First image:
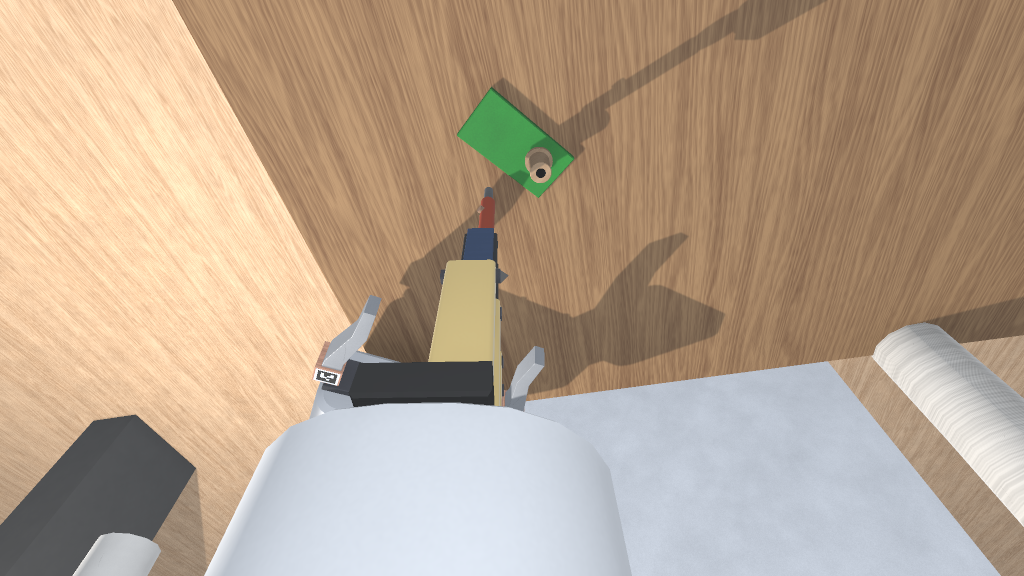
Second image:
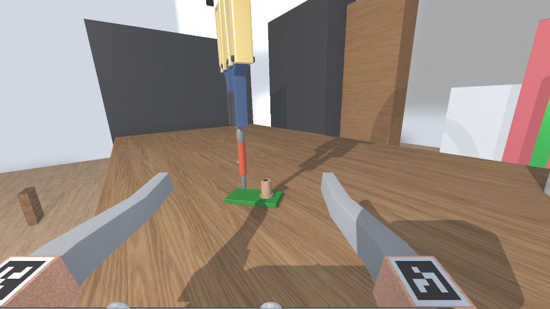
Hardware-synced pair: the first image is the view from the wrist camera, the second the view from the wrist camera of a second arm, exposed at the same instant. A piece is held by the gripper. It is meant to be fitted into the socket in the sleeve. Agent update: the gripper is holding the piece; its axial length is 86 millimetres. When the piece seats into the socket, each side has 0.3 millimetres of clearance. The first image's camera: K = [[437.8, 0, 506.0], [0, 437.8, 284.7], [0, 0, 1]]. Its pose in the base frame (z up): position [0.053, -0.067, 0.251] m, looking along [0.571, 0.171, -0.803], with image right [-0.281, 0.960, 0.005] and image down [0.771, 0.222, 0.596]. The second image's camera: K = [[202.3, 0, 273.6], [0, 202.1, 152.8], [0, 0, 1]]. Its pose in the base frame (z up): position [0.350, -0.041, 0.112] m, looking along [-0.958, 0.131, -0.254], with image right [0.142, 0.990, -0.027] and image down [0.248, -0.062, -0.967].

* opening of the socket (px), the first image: [540, 173]
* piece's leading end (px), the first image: [488, 190]
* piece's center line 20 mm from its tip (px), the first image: [487, 207]
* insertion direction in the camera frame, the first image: [-0.01, -0.60, 0.80]
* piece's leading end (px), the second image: [244, 188]
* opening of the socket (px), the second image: [266, 180]
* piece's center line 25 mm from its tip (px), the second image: [242, 165]
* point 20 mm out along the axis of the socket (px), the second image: [265, 163]
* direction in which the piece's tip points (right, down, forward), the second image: [0.03, 0.97, 0.25]
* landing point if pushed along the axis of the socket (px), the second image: [244, 188]
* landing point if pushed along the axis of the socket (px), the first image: [488, 190]
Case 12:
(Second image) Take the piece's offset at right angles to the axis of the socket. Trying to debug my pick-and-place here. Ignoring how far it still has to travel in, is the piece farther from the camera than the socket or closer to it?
Closer
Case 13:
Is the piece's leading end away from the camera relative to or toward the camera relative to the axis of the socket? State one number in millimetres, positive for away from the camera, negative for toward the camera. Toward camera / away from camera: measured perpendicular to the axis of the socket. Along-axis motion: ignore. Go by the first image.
8
